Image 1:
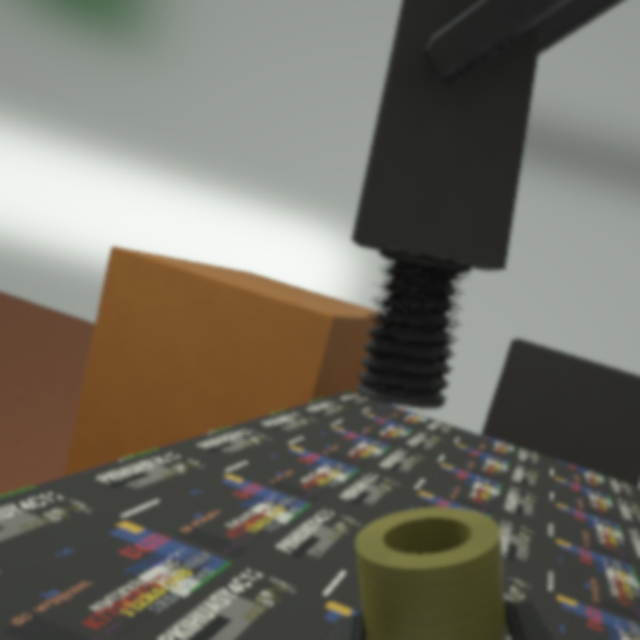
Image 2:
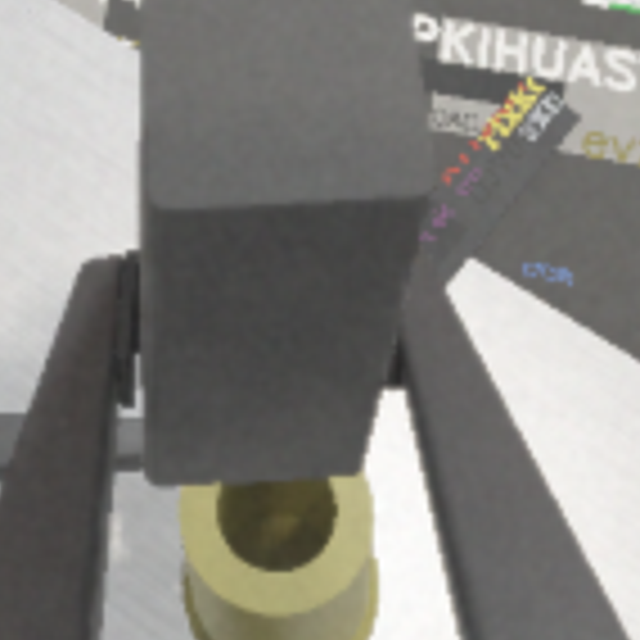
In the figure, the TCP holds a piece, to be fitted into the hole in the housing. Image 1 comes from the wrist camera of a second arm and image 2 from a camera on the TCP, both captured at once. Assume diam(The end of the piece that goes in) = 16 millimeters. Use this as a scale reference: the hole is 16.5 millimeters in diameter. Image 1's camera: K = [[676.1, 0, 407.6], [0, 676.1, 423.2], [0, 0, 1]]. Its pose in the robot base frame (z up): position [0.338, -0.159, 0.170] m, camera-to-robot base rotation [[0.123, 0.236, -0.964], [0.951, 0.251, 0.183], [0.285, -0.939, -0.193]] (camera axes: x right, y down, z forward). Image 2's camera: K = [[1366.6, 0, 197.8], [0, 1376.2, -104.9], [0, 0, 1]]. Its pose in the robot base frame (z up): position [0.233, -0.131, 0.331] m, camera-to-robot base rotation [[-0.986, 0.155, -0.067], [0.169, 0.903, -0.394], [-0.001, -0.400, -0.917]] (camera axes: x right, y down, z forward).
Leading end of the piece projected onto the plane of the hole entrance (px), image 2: [251, 491]

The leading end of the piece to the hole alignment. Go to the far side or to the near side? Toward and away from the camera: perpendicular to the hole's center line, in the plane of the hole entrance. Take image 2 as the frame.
Near side
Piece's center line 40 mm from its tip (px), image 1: [445, 152]
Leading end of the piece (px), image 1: [400, 398]

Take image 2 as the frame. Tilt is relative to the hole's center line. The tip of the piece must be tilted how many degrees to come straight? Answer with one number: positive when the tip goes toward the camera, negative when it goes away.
+16°
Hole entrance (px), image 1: [427, 534]
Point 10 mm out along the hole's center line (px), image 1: [422, 483]

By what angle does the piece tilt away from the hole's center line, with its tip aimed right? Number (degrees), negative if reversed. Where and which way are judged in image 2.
-2

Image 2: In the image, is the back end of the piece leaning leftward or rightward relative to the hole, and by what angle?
Rightward, 2°
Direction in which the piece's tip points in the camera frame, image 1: [-0.18, 0.96, 0.20]
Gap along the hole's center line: 27 mm
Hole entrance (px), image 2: [276, 508]
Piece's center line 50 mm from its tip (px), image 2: [254, 307]
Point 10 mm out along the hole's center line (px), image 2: [274, 478]
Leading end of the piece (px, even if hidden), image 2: [243, 403]
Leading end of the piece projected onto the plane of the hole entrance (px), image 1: [414, 543]

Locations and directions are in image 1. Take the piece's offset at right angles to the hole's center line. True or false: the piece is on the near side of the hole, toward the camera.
True

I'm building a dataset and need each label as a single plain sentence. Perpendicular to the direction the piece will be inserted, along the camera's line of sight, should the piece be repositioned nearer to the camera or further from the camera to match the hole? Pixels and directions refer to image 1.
It should be repositioned further from the camera.
